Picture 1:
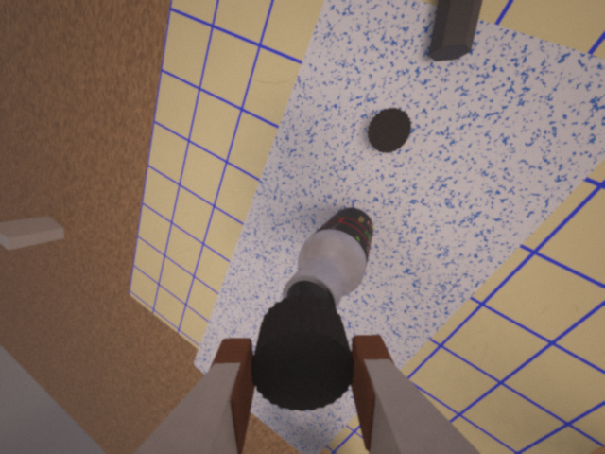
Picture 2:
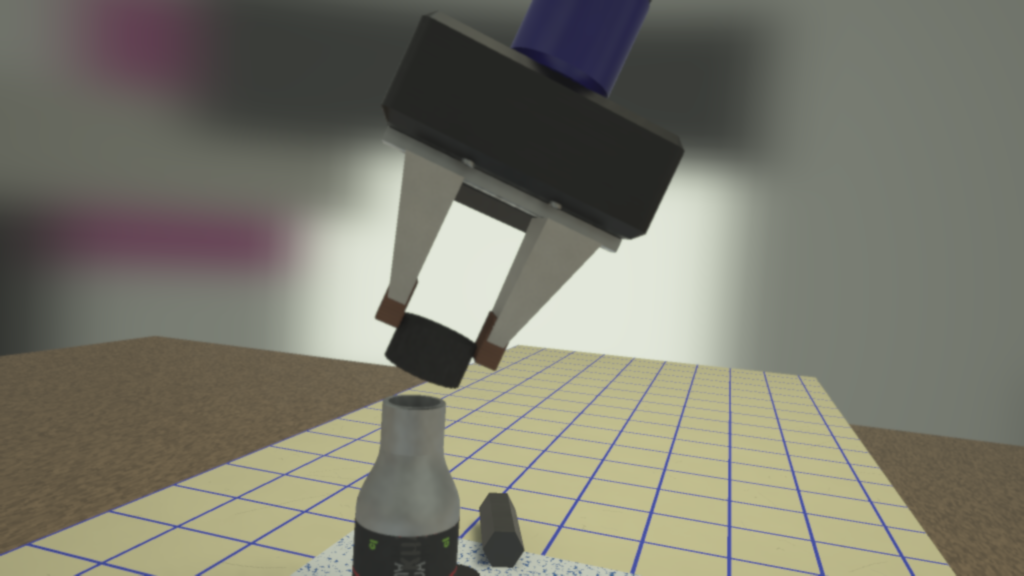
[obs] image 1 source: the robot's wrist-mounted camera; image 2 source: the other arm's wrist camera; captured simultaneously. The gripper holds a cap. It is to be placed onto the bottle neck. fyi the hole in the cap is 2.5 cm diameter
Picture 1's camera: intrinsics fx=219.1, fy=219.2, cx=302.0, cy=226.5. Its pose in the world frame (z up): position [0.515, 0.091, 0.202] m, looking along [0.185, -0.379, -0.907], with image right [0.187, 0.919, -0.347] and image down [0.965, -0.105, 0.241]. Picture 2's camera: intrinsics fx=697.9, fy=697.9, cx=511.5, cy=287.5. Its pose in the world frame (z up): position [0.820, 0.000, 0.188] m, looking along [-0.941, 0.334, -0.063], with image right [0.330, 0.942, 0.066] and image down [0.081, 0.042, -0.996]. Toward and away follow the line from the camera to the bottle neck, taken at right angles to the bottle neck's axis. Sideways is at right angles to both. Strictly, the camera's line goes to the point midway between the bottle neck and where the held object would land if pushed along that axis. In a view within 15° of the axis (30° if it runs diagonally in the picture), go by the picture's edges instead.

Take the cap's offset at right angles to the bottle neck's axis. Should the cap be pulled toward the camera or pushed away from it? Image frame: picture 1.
pulled
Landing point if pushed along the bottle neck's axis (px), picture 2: (419, 403)
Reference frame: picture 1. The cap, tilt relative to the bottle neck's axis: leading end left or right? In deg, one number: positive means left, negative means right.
20
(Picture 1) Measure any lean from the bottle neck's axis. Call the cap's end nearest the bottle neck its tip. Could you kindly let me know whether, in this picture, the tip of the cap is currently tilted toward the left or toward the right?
The tip is tilted toward the left.
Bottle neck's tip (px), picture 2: (414, 401)
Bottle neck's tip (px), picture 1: (308, 302)
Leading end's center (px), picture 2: (421, 370)
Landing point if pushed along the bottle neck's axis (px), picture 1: (312, 310)
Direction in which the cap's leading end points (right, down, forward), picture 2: [-0.42, 0.91, 0.04]
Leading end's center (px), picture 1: (302, 330)
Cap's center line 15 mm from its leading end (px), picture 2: (438, 334)
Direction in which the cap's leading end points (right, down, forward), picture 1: [-0.02, -0.28, 0.96]
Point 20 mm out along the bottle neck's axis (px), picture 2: (417, 348)
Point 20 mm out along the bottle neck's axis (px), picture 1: (288, 335)
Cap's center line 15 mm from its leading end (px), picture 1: (302, 367)
